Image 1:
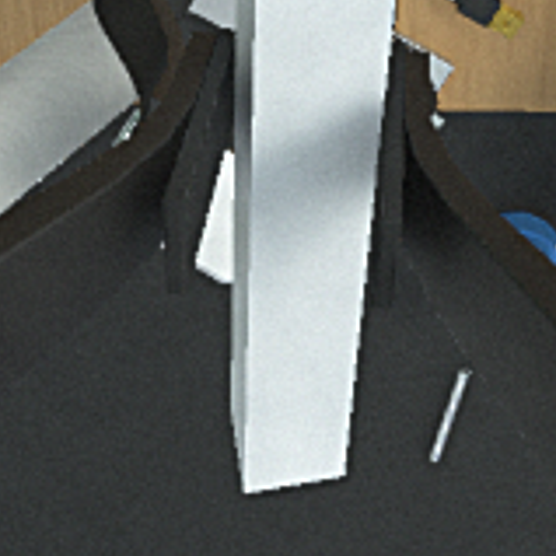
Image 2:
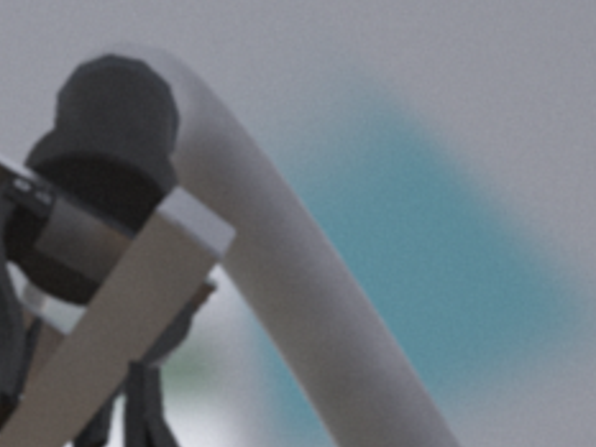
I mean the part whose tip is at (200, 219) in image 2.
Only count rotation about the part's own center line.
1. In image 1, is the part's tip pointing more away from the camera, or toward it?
away
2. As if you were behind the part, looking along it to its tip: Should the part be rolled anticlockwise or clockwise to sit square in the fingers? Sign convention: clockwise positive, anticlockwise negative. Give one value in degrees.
+16
